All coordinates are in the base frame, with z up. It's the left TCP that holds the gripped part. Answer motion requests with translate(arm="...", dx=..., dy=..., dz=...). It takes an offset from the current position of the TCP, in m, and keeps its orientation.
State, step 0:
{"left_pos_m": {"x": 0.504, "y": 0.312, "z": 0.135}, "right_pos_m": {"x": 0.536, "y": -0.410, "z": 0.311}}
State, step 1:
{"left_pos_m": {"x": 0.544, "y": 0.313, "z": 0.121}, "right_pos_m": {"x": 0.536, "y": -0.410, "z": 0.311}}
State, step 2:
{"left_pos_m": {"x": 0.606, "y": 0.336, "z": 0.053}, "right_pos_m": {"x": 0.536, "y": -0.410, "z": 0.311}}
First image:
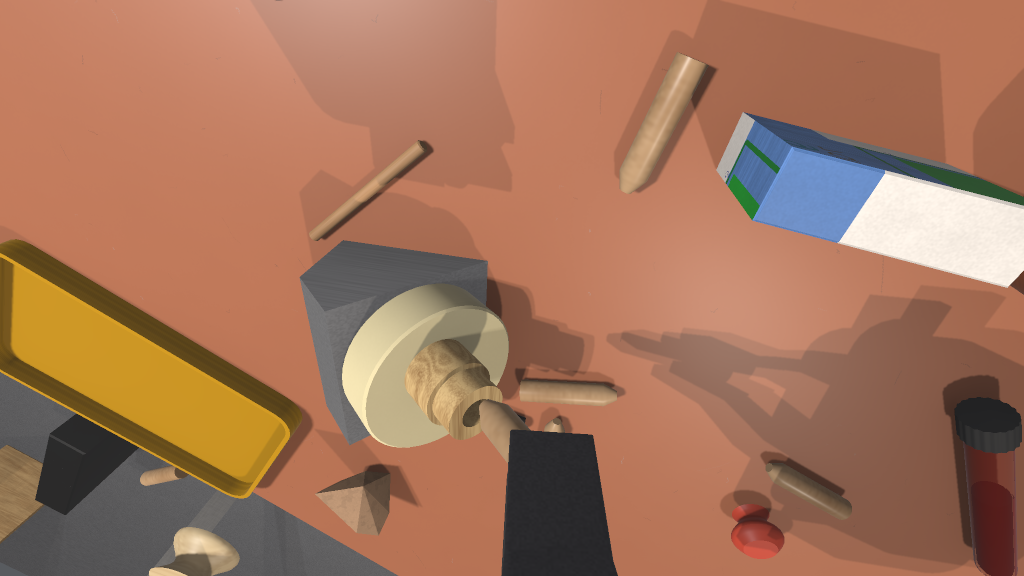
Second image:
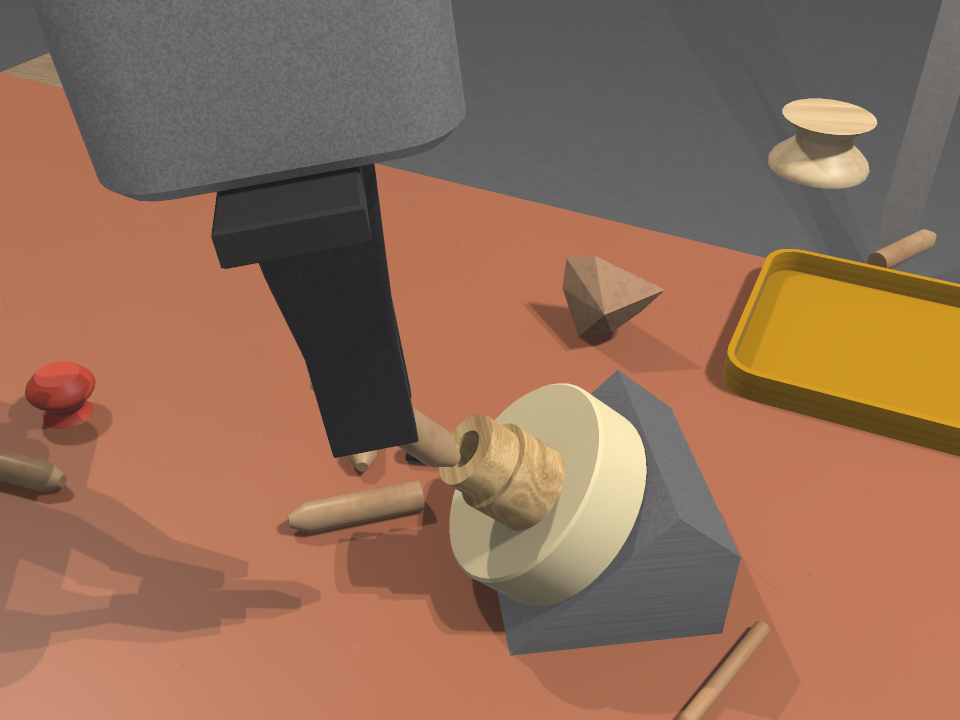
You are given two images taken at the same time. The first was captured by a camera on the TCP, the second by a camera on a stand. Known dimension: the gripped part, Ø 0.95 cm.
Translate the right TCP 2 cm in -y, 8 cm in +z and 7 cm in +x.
translate(arm="right", dx=0.070, dy=-0.020, dz=0.080)
